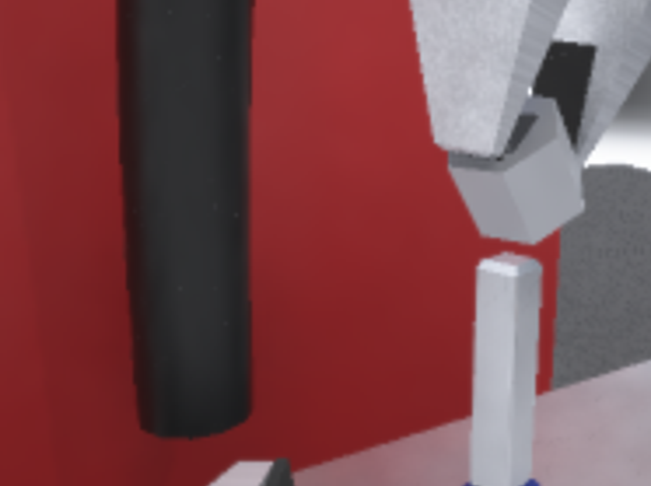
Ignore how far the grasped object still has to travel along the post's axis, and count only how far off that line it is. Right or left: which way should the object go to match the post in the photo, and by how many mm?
Left, 5 mm
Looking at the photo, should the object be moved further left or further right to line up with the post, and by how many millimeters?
Further left, 5 mm
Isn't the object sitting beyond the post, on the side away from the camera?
No
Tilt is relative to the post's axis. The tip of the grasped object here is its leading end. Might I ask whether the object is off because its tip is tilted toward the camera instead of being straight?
No
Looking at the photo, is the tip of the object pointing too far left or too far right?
It's pointing too far right.
